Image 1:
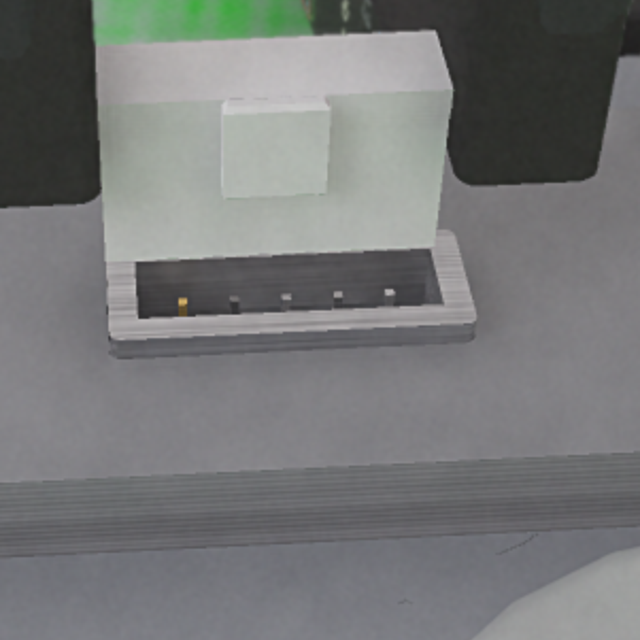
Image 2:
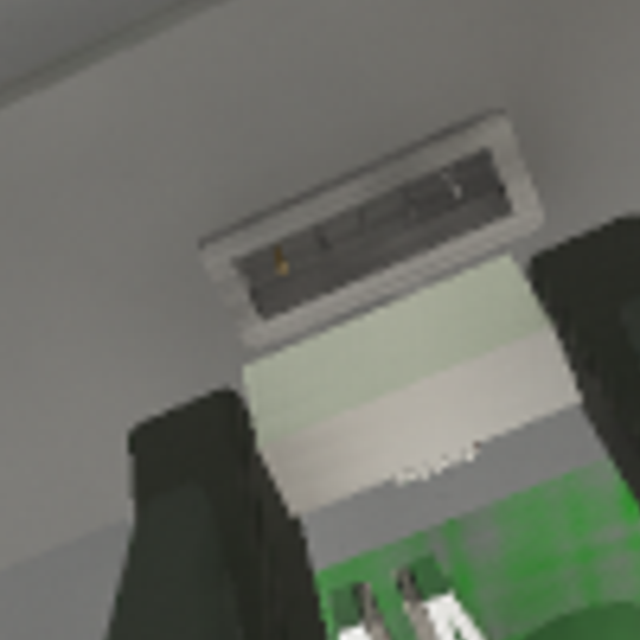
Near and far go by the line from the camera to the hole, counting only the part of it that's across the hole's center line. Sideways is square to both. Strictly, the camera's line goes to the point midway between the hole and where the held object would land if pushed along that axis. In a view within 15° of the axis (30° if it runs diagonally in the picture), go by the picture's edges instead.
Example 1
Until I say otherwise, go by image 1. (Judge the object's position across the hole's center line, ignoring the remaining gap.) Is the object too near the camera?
Yes

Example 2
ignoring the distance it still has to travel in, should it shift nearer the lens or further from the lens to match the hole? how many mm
further from the lens, 5.2 mm

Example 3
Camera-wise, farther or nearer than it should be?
Nearer

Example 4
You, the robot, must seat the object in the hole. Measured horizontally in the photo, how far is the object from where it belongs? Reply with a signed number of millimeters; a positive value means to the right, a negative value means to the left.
-1.8 mm

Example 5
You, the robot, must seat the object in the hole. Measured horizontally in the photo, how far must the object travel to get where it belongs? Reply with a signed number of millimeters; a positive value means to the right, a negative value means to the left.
+1.8 mm
